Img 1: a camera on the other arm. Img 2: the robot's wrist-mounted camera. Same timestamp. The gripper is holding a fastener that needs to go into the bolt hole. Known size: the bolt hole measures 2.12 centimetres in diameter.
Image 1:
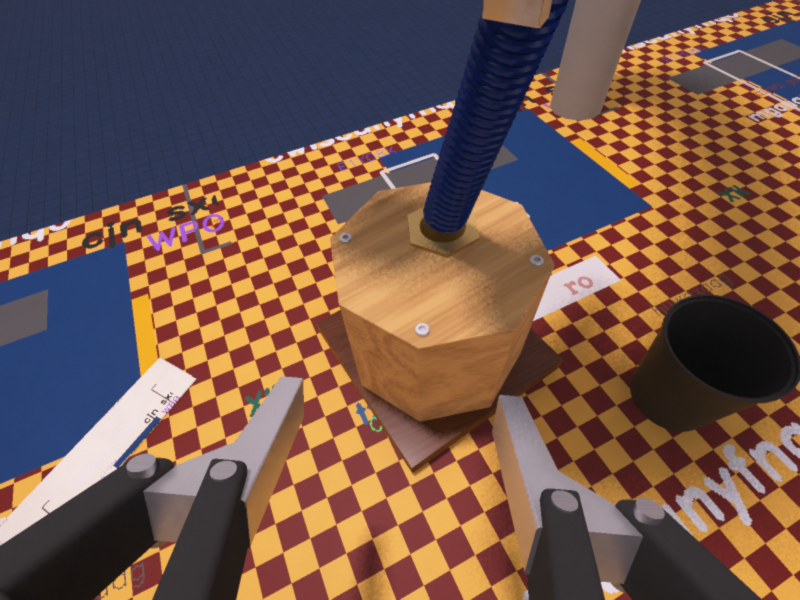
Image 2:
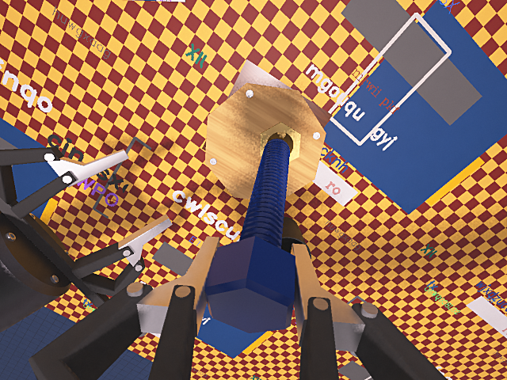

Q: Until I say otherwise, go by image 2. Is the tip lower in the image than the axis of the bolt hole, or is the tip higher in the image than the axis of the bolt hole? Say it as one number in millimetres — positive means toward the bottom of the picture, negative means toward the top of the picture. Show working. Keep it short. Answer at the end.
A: Tip at (277, 150), bolt hole at (280, 145)
Gap along the axis ≈ 9.1 mm
Pushed straight in, it lands at (276, 147)
Its miss has a component of 2.2 px toward the bottom of the picture
Scale that way ≈ 1.26 px/mm
Offset = 2.2 / 1.26 = 1.7 mm
Answer: 1.7
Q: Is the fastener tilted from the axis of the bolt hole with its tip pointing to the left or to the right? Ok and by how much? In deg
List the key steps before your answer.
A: Tip at (277, 150)
50 mm back along its center line: (270, 188)
If it were straight, that would be at (279, 170)
The difference has a component of 9.2 px to the left
At about 1.72 px/mm, that's 9.2 / 1.72 = 5.3 mm
Its rear end leans asin(5.3 / 50) = 6° that way, so its tip points to the right
Answer: right, 6°
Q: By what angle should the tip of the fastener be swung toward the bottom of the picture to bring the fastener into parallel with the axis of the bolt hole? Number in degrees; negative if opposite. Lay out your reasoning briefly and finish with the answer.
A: Tip at (277, 150)
50 mm back along its center line: (270, 188)
If it were straight, that would be at (279, 170)
The difference has a component of 19.4 px toward the bottom of the picture
At about 1.62 px/mm, that's 19.4 / 1.62 = 12.0 mm
Its rear end leans asin(12.0 / 50) = 14° that way, so its tip points toward the top of the picture
Answer: 14
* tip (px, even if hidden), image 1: (444, 215)
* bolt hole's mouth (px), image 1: (442, 225)
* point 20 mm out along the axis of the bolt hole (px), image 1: (444, 191)
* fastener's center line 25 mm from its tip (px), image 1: (459, 177)
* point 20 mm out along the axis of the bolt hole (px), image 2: (281, 151)
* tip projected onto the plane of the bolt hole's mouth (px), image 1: (443, 230)
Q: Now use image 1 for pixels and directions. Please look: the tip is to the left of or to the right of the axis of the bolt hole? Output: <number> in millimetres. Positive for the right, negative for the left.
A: 0.7
